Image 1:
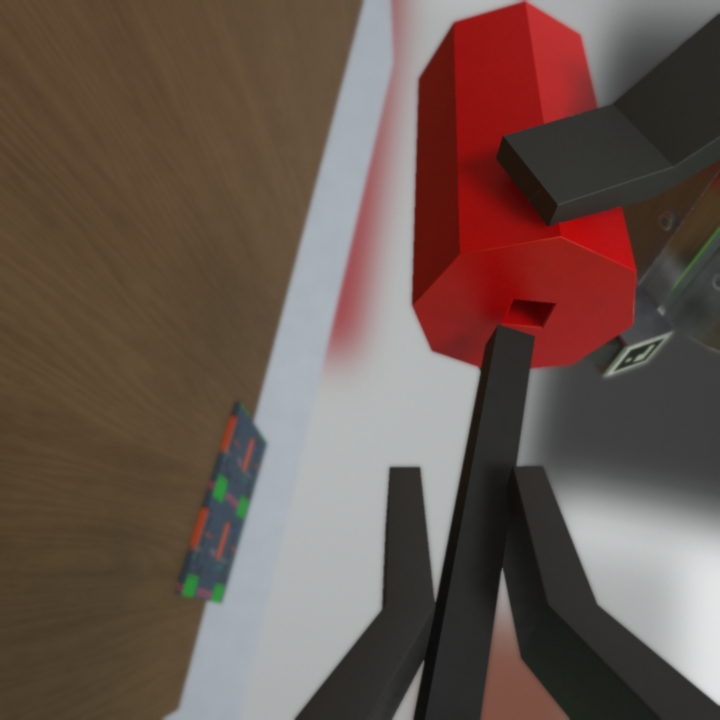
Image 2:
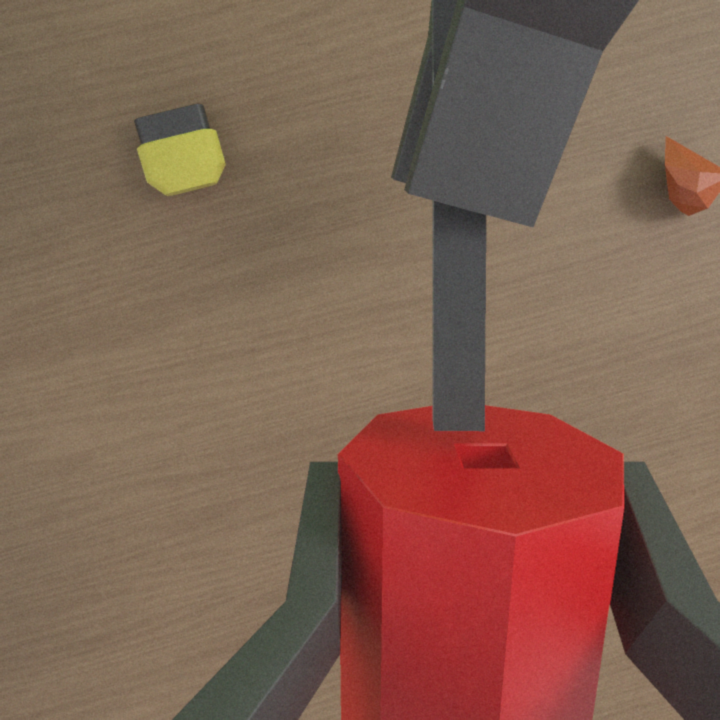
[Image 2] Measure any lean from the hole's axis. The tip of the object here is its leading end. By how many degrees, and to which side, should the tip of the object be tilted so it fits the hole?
3.0° to the left

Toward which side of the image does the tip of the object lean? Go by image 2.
Right

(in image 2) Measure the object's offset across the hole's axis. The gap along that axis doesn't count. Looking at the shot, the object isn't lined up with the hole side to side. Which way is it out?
Left

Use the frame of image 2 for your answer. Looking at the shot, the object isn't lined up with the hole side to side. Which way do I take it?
Right

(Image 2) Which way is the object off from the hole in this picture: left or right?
left

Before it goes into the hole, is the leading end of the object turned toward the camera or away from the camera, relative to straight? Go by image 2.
toward

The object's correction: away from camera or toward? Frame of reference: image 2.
Toward the camera.
